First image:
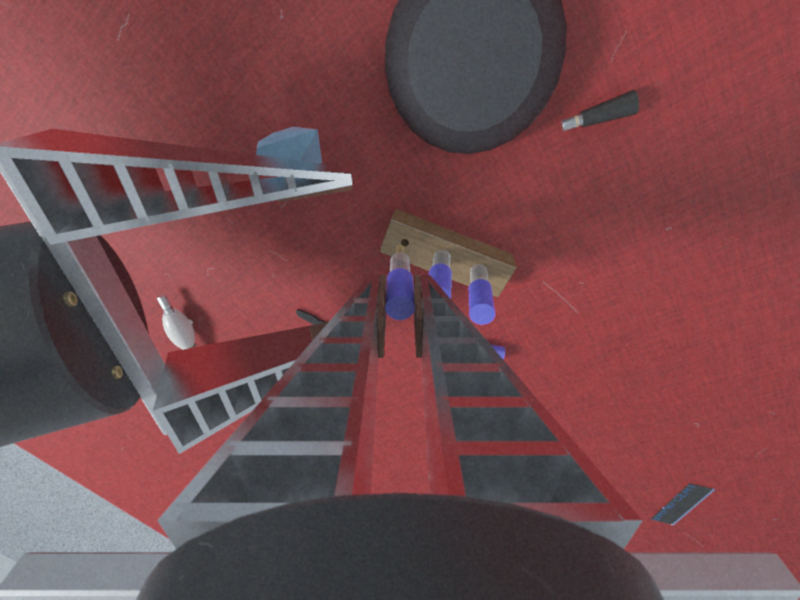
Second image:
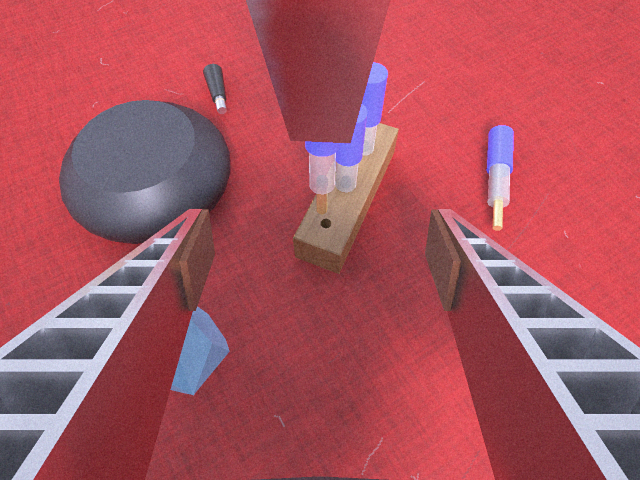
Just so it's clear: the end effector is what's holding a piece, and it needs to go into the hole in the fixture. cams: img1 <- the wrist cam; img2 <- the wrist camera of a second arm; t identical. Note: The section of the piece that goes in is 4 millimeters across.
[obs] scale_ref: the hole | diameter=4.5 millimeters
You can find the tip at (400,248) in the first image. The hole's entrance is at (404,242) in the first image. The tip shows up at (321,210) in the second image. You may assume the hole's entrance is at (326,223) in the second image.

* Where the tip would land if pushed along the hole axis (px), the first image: (402,239)
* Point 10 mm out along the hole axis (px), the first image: (402,250)
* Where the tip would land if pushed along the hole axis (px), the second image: (321,225)

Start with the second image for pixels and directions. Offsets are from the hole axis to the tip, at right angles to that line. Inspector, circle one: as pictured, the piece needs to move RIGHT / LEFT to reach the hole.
Right

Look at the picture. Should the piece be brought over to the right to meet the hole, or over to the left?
right
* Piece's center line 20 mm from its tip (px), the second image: (322,171)
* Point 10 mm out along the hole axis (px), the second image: (326,209)

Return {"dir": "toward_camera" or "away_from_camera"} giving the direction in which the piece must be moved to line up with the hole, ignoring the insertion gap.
{"dir": "away_from_camera"}

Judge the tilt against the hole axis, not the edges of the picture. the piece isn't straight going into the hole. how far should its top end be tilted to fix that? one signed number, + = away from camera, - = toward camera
-8°
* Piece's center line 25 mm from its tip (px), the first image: (400,272)
